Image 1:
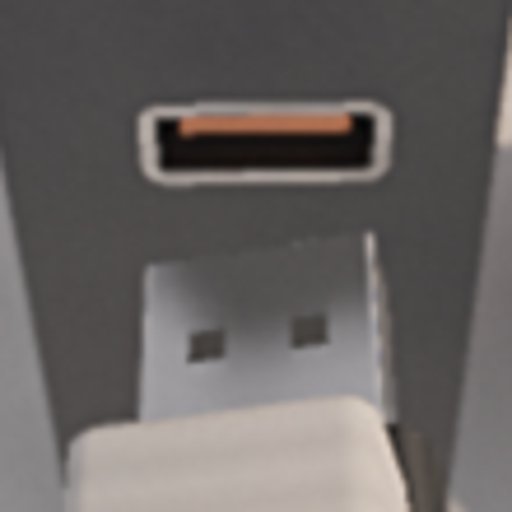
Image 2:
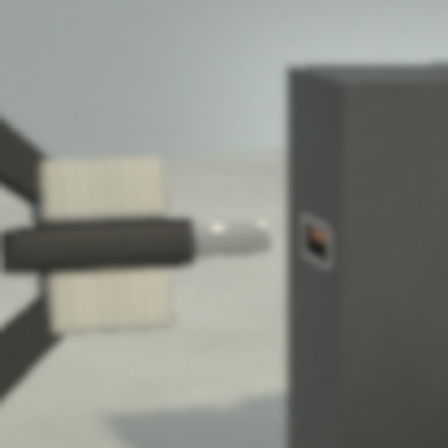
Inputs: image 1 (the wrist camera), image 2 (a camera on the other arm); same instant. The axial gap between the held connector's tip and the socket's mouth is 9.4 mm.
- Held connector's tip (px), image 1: (266, 270)
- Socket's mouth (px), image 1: (265, 143)
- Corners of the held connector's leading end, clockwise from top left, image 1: (146, 262), (370, 228), (385, 278), (169, 310)
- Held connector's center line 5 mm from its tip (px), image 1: (267, 351)
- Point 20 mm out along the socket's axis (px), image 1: (269, 457)
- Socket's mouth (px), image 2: (315, 241)
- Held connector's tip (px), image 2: (258, 239)
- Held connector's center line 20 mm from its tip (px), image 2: (132, 245)
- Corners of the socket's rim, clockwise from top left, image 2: (303, 218), (328, 231), (328, 264), (303, 250)
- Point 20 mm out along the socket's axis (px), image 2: (192, 247)
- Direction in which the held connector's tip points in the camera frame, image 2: [0.94, -0.08, 0.34]
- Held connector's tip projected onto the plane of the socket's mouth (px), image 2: (315, 236)
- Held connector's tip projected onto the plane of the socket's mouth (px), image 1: (265, 134)

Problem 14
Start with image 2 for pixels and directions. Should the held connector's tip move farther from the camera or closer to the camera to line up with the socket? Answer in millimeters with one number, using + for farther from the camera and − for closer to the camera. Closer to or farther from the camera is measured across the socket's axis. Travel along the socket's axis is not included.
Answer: +0.1

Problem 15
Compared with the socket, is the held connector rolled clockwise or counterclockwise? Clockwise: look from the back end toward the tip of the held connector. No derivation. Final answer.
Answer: Counterclockwise
